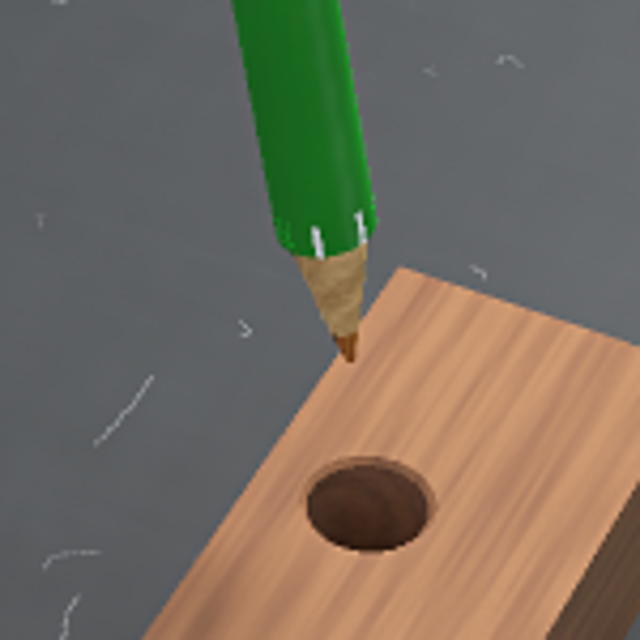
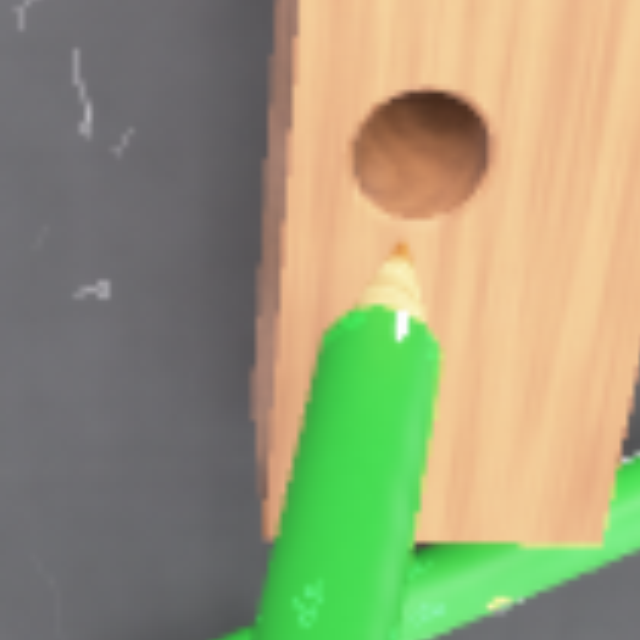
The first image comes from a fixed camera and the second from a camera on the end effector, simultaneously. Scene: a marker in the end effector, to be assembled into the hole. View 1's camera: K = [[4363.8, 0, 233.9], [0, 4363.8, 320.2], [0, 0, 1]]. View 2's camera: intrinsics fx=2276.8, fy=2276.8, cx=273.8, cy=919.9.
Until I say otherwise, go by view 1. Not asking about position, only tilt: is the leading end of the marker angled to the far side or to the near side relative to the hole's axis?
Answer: Near side
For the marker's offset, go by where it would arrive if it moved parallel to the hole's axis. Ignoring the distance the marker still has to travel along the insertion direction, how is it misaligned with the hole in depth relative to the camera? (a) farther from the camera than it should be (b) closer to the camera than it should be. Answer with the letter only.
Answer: a
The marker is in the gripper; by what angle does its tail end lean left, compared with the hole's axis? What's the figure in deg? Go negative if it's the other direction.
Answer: 10.8
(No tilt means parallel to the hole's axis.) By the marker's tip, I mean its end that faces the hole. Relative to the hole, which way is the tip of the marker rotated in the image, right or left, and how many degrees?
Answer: Right, 10.8 degrees
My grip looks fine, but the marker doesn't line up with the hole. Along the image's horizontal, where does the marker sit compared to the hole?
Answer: To the left of it.
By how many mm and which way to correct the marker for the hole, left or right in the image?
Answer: 3 mm right
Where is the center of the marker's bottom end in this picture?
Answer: (350, 359)
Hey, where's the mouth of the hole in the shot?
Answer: (368, 503)
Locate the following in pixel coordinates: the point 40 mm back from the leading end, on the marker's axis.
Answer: (298, 75)
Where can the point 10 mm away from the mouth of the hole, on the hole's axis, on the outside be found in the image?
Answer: (372, 441)
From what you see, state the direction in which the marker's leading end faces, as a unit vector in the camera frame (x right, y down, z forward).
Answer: [0.16, 0.77, 0.61]
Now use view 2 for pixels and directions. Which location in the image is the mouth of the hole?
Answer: (422, 160)
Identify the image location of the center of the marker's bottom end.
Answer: (402, 246)
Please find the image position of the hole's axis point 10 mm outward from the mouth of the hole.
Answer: (432, 210)
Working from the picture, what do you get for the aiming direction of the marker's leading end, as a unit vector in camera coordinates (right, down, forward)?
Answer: [0.14, -0.73, 0.67]
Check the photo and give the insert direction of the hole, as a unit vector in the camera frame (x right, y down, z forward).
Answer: [-0.05, -0.73, 0.68]
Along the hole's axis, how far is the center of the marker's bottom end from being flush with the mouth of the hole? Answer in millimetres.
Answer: 20 mm
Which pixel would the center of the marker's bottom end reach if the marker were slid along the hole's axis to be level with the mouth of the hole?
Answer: (385, 143)
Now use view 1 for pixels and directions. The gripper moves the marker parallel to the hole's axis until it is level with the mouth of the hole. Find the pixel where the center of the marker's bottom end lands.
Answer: (342, 483)
